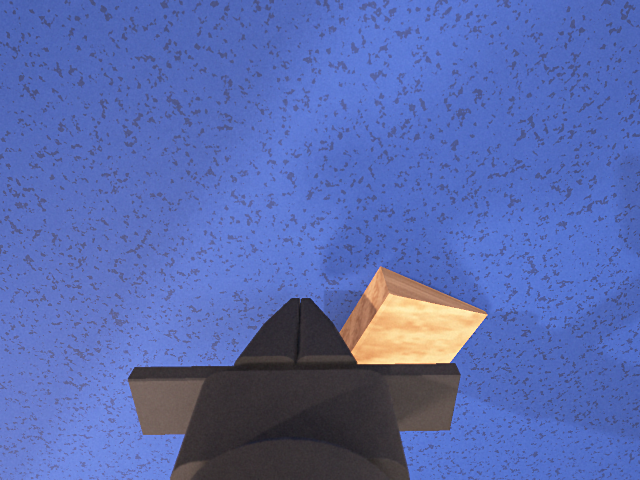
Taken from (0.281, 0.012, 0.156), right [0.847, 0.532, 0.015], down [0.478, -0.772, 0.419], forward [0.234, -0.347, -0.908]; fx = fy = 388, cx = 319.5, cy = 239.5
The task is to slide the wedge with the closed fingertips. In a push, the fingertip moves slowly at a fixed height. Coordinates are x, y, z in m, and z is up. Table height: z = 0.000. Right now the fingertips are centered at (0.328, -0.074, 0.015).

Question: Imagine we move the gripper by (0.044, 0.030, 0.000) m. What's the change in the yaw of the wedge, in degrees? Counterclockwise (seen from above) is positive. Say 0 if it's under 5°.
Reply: -39
